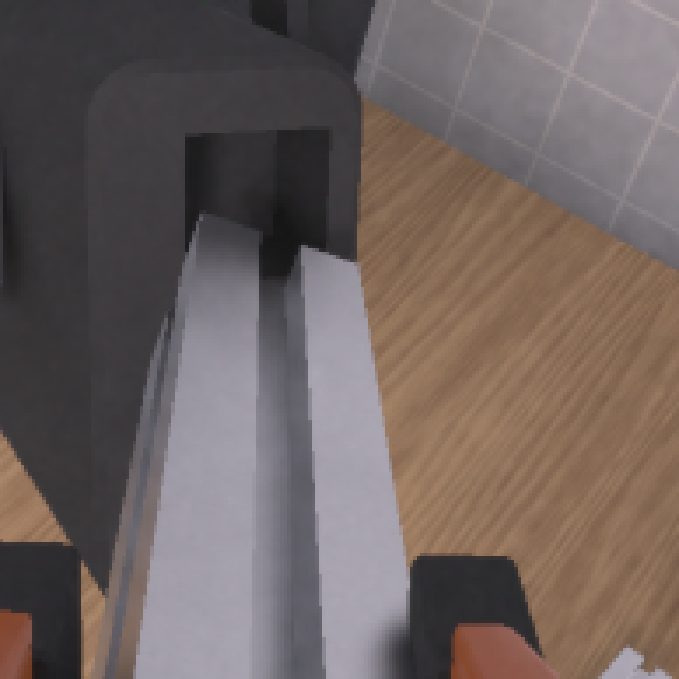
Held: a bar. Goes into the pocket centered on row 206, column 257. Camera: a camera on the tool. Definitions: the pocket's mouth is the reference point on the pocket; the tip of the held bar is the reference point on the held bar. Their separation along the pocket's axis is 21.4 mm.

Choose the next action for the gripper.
Tilt the bar's back end 20.9° right, pivoting on its tip. Roll it 17.9° counterclockwise, as seen from its back end. Shift the bar 9 mm right and 7 mm up in the image. Then slide it straight in.
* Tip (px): (253, 312)
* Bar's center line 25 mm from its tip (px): (251, 383)
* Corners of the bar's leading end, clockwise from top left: (201, 211), (357, 264), (302, 409), (151, 359)
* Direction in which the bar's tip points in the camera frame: [-0.02, -0.41, 0.91]
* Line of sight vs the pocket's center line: 25.3°
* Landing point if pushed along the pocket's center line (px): (197, 264)
